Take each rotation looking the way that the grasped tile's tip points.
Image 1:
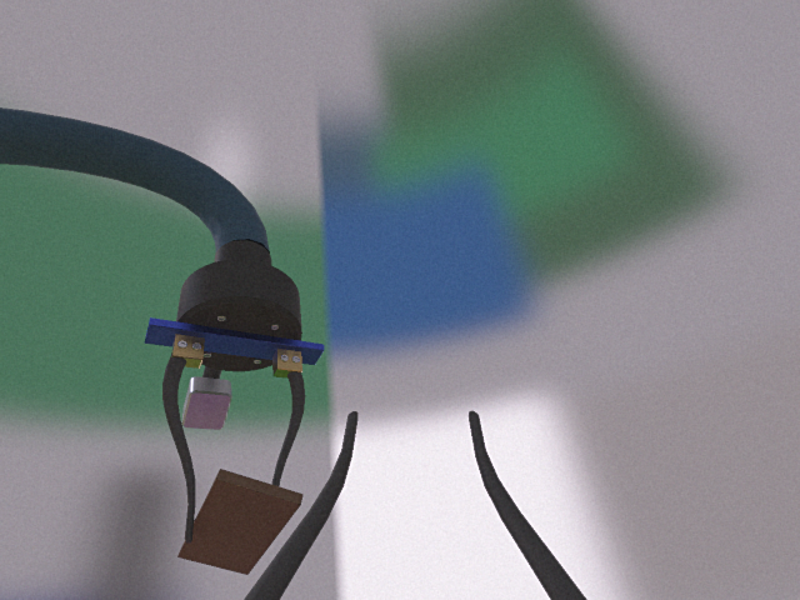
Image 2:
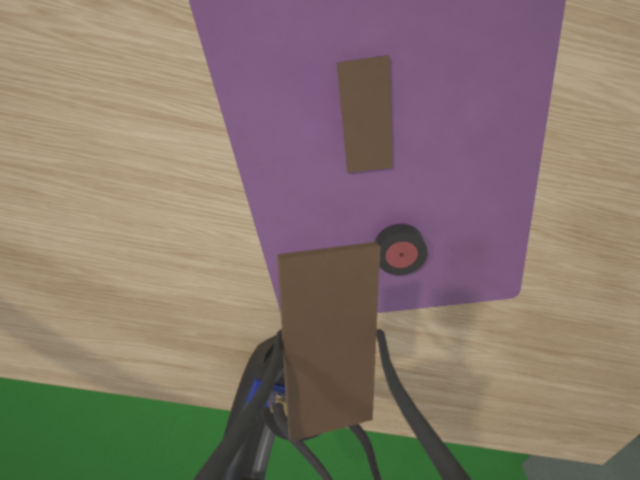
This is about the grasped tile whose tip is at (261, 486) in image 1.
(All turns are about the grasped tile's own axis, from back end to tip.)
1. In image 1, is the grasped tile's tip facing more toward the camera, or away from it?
toward

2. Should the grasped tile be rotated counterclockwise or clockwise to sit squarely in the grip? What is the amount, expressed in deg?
18° clockwise

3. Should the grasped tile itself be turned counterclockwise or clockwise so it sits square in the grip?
clockwise
